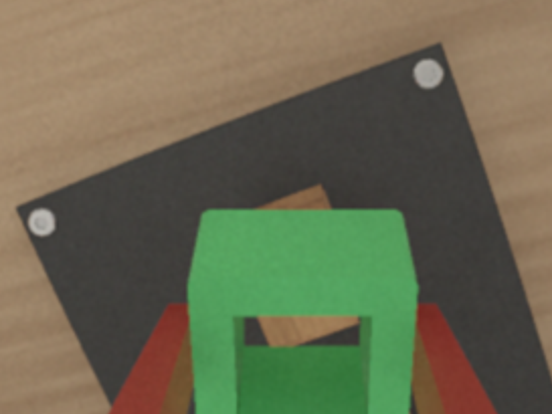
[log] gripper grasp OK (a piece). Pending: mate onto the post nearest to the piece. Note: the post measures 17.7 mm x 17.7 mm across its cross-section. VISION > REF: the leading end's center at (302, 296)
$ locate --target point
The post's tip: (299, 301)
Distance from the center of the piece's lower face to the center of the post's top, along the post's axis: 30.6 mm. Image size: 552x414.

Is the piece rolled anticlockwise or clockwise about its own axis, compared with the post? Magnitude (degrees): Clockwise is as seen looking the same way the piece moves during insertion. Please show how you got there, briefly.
Across its leading end, its midline runs from (205, 296) to (398, 296)
Matched to the post, that would run from (213, 325) to (393, 265)
So it's rolled about 21° clockwise
Answer: 21° clockwise

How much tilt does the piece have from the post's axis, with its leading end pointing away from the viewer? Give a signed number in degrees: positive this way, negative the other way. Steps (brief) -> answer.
If it were straight, the piece would be seen about 20° from end-on
It's seen about 30° from end-on
Its back end leans 30 - 20 = 10° away from the viewer, so its leading end points toward the viewer
Answer: -10

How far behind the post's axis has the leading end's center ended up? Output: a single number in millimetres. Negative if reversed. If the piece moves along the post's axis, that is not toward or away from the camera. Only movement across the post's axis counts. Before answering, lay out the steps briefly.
Leading end at (302, 296), post at (299, 301)
Gap along the axis ≈ 30.6 mm
Pushed straight on, it lands at (301, 239)
Its miss has a component of 62.2 px toward the viewer
Scale that way ≈ 5.07 px/mm
Offset = 62.2 / 5.07 = 12.3 mm
Answer: -12.3

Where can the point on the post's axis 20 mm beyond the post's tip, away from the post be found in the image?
(299, 342)

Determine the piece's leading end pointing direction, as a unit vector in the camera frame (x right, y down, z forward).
[0.00, -0.48, 0.88]

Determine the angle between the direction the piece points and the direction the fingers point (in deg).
11

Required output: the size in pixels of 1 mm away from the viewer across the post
5.0

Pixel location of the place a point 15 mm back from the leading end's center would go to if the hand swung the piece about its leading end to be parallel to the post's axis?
(302, 332)
